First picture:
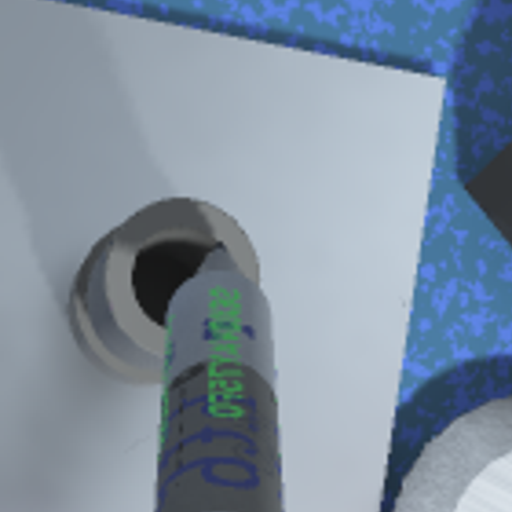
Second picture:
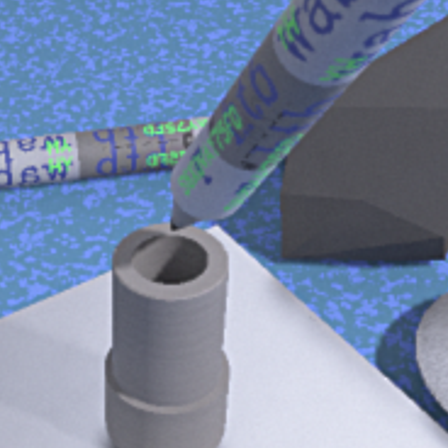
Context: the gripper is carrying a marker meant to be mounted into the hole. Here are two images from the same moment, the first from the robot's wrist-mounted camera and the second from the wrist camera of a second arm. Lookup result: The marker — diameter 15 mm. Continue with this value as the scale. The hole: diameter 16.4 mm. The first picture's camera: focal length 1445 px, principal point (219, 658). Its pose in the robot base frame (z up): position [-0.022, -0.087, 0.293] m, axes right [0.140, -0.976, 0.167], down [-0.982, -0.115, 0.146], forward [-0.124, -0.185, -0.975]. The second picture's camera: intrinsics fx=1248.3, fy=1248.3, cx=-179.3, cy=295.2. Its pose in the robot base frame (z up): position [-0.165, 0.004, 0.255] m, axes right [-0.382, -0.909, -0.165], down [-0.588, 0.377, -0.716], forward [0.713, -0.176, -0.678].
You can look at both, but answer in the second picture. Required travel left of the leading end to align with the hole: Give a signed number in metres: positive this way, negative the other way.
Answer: +0.0005

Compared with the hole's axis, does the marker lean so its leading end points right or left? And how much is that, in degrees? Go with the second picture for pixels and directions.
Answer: 14.0° left

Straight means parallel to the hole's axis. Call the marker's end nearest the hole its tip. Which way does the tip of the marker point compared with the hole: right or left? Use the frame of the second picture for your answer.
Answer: Left

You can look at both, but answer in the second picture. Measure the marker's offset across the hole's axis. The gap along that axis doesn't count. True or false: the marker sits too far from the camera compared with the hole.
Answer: True

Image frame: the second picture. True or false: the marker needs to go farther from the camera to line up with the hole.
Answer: False

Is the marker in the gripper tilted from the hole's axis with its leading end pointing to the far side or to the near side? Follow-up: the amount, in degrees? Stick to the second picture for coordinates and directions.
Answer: 28.6° to the far side

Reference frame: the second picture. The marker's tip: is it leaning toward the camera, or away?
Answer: away
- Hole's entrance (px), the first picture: (183, 279)
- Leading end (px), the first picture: (219, 246)
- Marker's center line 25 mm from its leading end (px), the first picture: (219, 316)
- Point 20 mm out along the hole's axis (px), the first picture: (202, 264)
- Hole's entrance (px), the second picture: (169, 259)
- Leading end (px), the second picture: (173, 228)
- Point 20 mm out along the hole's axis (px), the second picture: (172, 189)
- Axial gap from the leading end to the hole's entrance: 0.0027 m
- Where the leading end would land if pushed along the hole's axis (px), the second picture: (173, 237)
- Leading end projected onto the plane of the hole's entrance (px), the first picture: (216, 248)

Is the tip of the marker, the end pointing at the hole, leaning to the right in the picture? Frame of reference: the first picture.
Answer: Yes

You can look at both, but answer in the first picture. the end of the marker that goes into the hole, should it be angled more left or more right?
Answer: left
